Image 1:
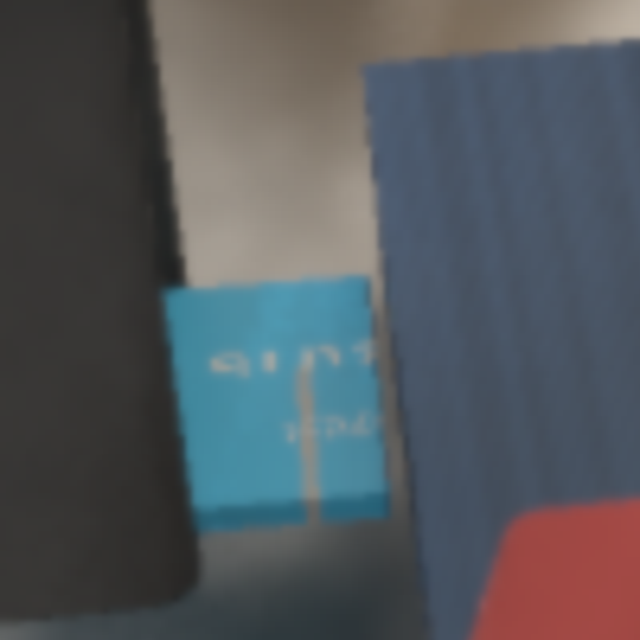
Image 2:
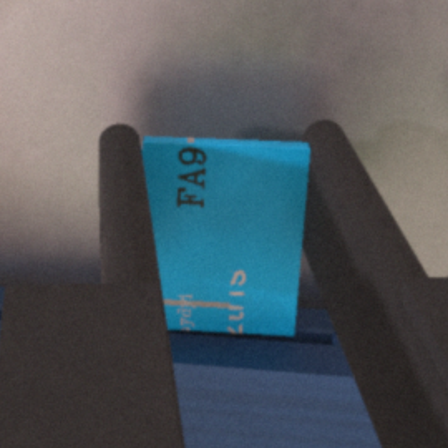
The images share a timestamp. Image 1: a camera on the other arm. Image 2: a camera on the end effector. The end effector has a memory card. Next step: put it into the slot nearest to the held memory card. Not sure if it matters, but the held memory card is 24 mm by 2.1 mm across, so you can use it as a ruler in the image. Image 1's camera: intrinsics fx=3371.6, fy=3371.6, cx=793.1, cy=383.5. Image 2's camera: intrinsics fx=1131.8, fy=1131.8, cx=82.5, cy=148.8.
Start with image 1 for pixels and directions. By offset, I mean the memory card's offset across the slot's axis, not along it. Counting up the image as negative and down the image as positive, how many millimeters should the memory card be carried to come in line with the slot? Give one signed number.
-2 mm
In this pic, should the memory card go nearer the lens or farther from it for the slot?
Farther
